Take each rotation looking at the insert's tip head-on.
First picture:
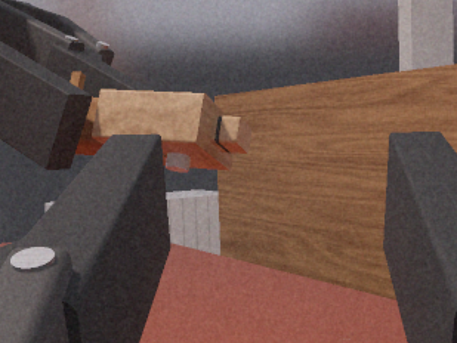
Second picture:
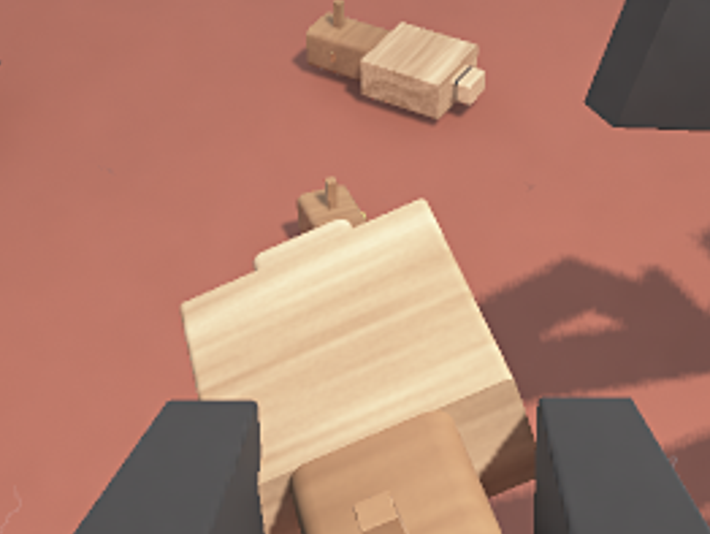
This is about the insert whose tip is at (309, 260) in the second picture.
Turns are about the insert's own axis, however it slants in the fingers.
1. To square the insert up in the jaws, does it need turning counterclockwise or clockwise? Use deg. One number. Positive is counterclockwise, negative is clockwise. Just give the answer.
+17
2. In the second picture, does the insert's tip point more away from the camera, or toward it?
Away
